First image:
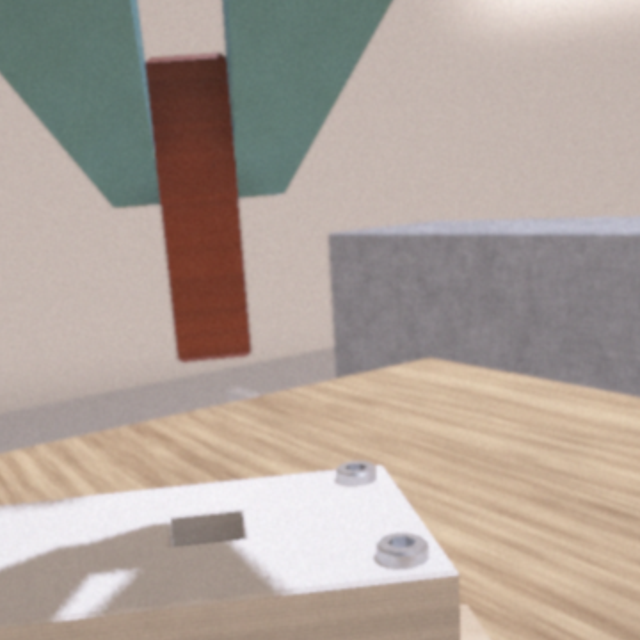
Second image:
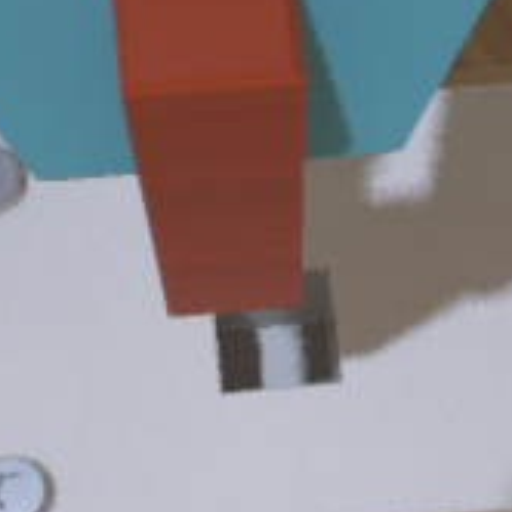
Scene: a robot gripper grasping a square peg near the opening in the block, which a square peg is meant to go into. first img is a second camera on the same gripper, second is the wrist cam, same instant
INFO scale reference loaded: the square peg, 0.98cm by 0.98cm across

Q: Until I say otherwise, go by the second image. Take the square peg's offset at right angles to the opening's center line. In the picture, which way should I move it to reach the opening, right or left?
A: right
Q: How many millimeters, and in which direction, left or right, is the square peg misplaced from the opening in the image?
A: 3 mm, left
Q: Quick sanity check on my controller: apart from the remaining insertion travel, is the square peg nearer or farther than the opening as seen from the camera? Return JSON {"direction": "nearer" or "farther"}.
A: {"direction": "nearer"}
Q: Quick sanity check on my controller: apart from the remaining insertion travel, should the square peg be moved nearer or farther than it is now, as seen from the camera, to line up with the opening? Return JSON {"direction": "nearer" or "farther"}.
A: {"direction": "farther"}
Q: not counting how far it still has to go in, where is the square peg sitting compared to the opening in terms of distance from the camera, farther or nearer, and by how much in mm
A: nearer, 2 mm
